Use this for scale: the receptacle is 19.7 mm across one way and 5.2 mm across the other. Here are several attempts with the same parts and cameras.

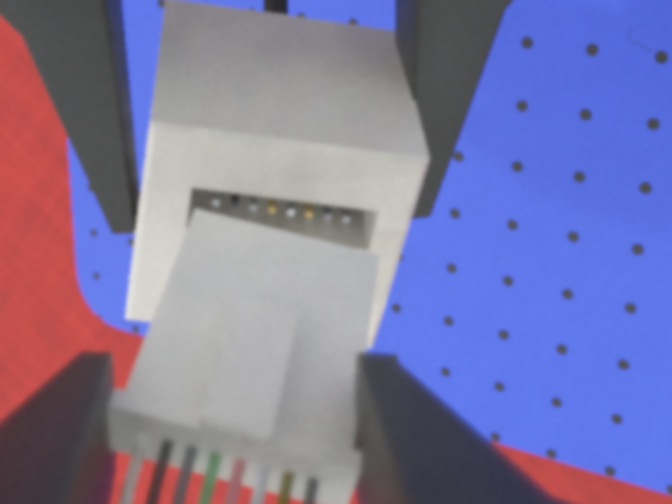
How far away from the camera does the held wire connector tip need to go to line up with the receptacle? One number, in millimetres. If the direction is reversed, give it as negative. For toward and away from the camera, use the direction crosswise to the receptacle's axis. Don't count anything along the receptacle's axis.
-0.1
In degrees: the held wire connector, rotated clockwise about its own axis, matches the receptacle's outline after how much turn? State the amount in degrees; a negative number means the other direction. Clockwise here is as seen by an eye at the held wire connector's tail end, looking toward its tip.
-1
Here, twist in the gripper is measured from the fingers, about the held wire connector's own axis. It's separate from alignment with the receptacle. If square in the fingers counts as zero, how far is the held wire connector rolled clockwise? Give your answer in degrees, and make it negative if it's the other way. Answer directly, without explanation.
+9
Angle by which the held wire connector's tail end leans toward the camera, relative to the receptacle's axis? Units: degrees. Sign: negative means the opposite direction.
+2
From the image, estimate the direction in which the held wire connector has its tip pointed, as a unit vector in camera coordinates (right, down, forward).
[0.19, -0.56, 0.81]

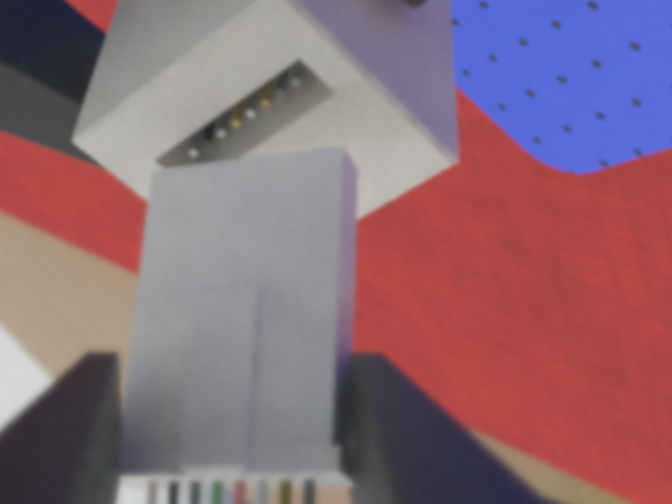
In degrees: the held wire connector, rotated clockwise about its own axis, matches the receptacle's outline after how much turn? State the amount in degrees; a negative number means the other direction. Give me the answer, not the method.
-23
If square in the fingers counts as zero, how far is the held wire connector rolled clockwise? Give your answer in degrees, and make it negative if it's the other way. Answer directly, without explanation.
-23
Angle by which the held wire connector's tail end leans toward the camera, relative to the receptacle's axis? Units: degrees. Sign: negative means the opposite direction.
-20
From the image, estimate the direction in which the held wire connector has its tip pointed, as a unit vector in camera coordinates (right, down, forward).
[0.08, -0.90, 0.43]

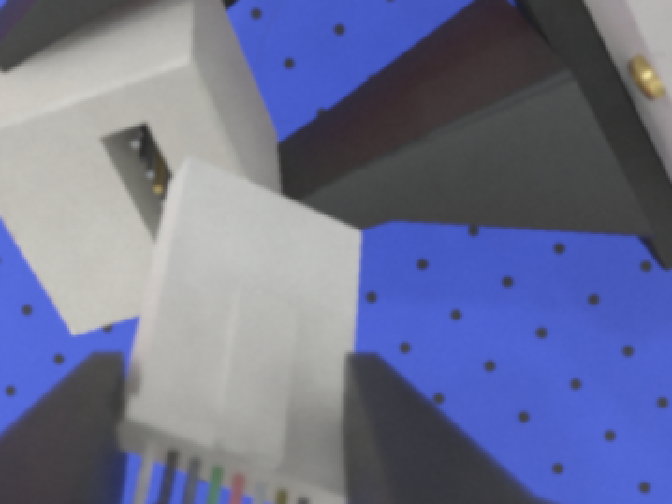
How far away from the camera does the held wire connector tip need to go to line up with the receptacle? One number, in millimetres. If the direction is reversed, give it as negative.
+4.5
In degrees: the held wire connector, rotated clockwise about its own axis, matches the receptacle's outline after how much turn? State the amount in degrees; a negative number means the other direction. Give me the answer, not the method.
+41
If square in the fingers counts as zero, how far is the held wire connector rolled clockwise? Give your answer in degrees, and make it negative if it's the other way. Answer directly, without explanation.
+27
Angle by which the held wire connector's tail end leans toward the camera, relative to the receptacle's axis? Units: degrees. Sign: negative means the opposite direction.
-13
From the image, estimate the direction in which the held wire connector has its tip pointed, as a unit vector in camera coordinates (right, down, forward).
[0.12, -0.75, 0.65]

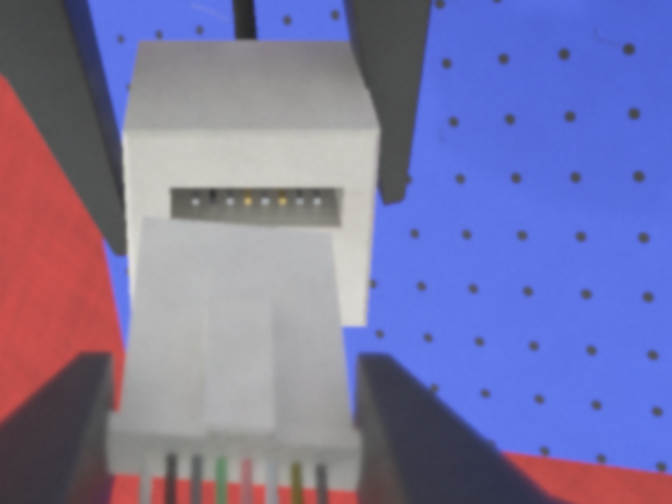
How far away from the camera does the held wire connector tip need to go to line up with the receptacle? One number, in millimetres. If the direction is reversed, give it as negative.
+3.9
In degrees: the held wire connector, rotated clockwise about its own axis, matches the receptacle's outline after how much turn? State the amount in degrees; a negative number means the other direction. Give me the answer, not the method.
-6
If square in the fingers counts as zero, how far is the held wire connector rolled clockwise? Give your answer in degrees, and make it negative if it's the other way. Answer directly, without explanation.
+6
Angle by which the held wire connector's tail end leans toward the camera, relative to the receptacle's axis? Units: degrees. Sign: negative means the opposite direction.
-7
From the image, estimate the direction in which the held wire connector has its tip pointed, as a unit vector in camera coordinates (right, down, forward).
[0.00, -0.59, 0.81]

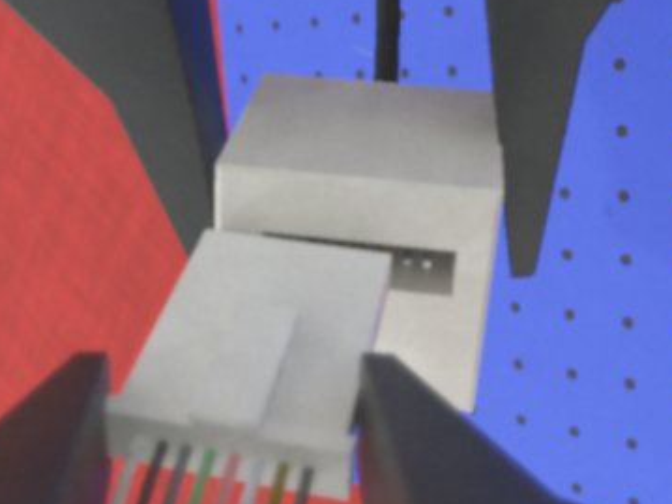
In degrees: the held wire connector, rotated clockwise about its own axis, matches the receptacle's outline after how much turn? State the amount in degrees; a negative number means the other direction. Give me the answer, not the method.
0
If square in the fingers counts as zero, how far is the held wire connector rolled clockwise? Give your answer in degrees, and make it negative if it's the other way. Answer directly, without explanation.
0
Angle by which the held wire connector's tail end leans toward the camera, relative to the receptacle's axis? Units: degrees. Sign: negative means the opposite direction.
-6
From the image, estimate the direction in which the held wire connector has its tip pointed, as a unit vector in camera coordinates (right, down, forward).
[0.25, -0.51, 0.82]

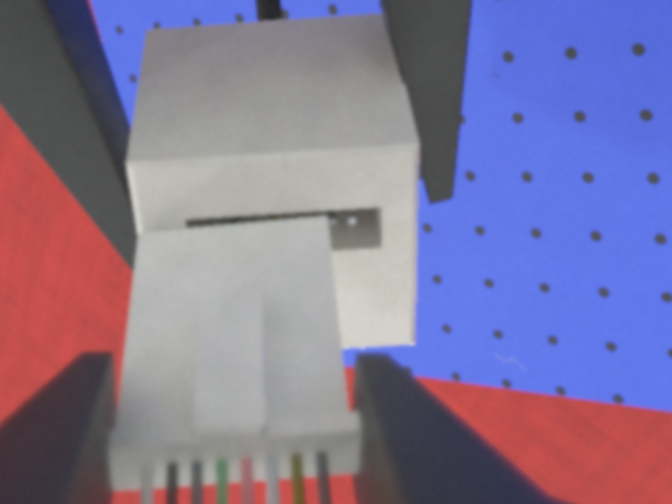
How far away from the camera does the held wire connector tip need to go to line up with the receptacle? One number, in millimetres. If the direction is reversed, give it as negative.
-0.3
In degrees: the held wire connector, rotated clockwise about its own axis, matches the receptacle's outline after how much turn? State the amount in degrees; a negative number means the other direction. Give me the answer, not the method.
+2
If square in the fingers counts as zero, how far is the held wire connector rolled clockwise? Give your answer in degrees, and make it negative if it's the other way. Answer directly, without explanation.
-7
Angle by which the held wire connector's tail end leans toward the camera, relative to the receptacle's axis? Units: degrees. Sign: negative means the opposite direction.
0
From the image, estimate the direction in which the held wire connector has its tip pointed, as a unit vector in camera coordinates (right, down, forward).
[0.00, -0.59, 0.81]
